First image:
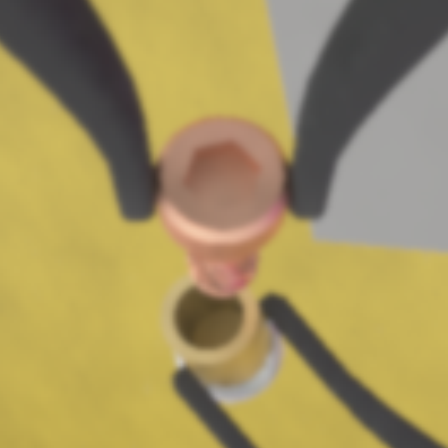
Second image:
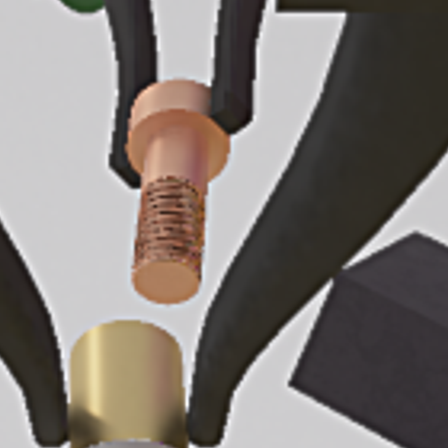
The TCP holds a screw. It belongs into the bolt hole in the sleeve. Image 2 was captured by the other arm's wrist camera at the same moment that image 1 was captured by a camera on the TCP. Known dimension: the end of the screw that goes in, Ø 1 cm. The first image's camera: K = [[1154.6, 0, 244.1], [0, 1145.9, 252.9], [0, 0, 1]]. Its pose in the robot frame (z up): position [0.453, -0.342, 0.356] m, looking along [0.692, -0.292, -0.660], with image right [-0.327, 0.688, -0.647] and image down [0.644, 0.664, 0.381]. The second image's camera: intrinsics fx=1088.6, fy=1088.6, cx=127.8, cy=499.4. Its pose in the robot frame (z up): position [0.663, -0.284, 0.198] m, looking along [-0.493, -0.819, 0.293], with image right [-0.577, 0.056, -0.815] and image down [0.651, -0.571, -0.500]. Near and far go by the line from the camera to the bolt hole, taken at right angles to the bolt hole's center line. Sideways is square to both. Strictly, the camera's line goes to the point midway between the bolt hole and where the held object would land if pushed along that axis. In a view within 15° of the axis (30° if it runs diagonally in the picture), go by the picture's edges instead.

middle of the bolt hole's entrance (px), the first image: (208, 315)
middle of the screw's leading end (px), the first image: (223, 262)
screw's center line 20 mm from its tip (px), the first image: (222, 215)
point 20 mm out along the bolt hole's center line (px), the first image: (185, 280)
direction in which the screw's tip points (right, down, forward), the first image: [-0.01, 0.30, 0.95]
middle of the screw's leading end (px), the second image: (165, 283)
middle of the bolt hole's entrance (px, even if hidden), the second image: (126, 359)
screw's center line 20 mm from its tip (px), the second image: (175, 180)
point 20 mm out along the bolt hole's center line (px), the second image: (123, 253)
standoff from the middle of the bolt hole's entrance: 14.2 mm
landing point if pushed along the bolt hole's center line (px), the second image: (170, 360)
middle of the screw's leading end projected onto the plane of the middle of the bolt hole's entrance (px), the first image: (236, 289)

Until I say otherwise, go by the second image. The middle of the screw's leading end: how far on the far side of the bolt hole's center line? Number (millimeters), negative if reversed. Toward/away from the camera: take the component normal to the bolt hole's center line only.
0.5

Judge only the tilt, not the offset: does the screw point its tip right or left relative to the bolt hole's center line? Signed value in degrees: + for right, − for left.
-7

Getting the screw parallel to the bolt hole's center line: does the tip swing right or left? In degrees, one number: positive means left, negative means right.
-7

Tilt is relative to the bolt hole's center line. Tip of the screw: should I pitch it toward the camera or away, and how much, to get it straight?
Toward, 4°

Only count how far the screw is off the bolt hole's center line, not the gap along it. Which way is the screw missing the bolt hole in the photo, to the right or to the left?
It's missing it to the right.
